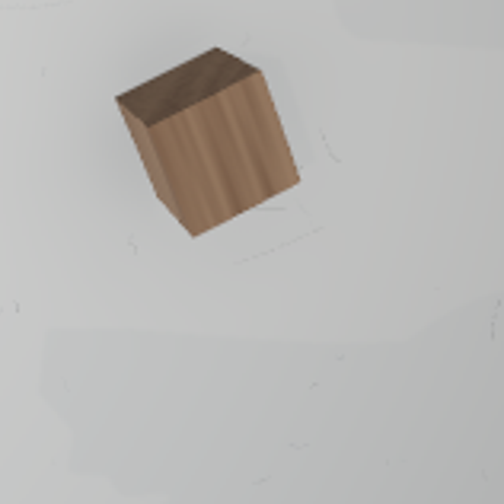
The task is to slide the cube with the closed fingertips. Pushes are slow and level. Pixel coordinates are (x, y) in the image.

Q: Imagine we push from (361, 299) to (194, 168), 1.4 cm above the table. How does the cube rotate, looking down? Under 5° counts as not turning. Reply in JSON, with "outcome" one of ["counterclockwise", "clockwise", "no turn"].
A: {"outcome": "clockwise"}
